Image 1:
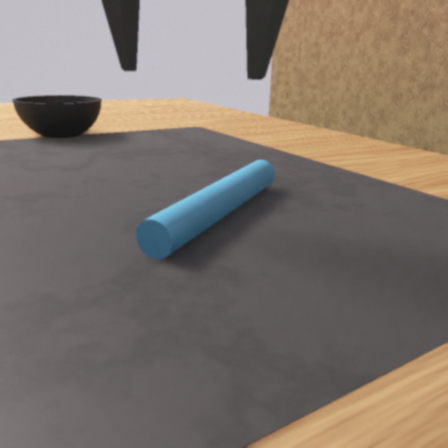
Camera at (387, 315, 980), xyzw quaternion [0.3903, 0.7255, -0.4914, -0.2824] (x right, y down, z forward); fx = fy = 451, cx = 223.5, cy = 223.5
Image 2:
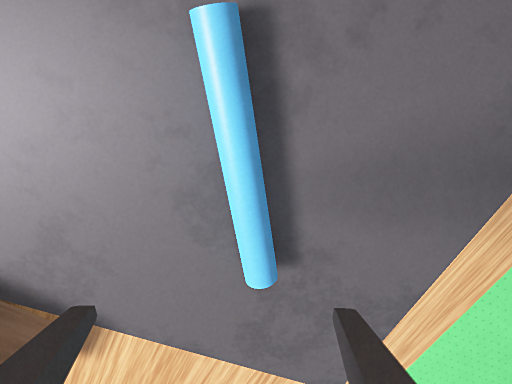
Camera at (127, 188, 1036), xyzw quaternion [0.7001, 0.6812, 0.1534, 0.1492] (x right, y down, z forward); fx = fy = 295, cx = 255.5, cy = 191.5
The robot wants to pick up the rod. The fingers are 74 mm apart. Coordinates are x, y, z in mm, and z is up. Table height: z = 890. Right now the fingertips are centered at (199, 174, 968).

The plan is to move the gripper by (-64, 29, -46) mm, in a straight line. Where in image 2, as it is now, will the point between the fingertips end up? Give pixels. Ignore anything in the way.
(294, 81)

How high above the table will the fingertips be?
32 mm

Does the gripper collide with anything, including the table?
No

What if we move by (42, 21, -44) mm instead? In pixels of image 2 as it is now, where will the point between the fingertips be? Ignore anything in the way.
(273, 303)

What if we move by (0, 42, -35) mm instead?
(325, 243)

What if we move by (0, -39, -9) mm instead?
(105, 293)

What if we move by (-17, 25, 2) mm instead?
(299, 270)

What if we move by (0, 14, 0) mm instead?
(261, 310)

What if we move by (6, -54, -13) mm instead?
(71, 299)

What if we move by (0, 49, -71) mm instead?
(321, 203)
